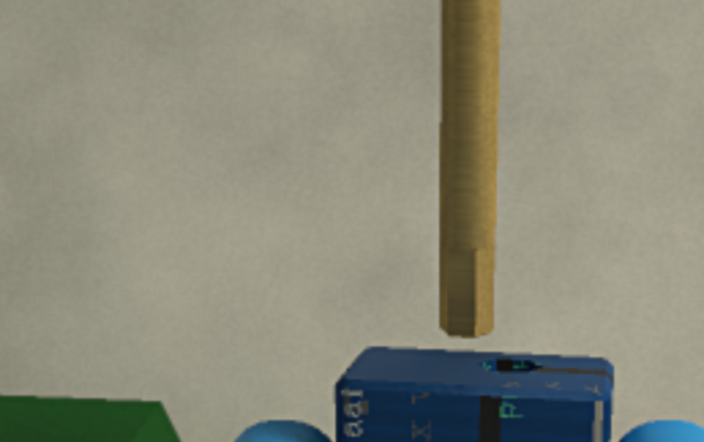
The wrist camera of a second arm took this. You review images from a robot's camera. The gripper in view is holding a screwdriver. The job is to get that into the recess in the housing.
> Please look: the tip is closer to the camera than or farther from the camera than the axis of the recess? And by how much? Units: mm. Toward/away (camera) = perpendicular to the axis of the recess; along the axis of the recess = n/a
farther, 14.6 mm

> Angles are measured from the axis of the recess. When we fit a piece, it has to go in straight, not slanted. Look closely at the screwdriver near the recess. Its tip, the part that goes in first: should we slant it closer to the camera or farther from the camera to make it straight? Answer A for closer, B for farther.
A

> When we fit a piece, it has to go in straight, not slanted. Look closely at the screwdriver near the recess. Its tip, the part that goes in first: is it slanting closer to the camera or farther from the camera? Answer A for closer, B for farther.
B

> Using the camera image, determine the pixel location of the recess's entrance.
[510, 365]

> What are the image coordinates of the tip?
[465, 332]

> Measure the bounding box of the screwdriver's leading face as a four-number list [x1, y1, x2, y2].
[439, 324, 491, 339]

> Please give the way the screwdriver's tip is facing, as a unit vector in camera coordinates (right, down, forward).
[-0.02, 0.93, 0.36]

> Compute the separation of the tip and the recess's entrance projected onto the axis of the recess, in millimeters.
0.3 mm

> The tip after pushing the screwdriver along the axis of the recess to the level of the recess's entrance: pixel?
[465, 334]

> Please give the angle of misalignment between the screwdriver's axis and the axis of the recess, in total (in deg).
4°
